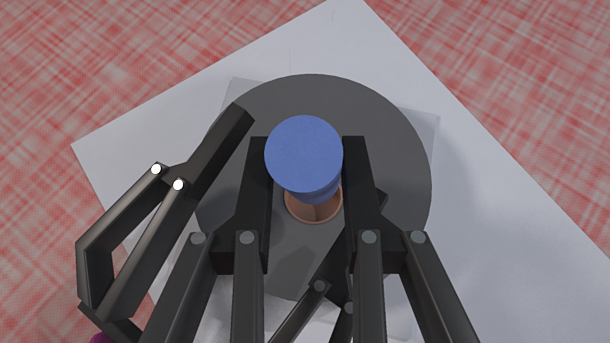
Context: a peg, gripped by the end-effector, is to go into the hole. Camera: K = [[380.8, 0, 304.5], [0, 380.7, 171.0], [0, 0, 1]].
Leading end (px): [312, 177]
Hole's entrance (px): [313, 195]
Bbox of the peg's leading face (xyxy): [285, 150, 339, 204]
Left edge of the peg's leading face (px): [285, 176]
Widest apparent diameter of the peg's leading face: 54 px
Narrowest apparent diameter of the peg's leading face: 53 px
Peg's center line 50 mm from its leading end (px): [305, 158]
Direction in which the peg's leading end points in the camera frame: [0.07, 0.15, 0.99]
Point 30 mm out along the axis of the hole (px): [314, 178]
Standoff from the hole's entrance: 37.7 mm
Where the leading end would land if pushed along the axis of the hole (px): [312, 197]
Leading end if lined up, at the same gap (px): [314, 174]
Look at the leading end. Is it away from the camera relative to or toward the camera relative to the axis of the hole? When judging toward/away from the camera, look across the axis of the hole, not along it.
Toward
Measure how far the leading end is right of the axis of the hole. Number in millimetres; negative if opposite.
-0.9
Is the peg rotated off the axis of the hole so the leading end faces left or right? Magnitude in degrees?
Right, 3 degrees
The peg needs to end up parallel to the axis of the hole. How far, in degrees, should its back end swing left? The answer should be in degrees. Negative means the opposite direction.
-3
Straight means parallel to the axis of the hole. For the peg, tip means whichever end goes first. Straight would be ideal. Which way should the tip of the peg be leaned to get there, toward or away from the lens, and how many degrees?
Toward the lens, 11°
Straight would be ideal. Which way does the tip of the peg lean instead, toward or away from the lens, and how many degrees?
Away from the lens, 11°
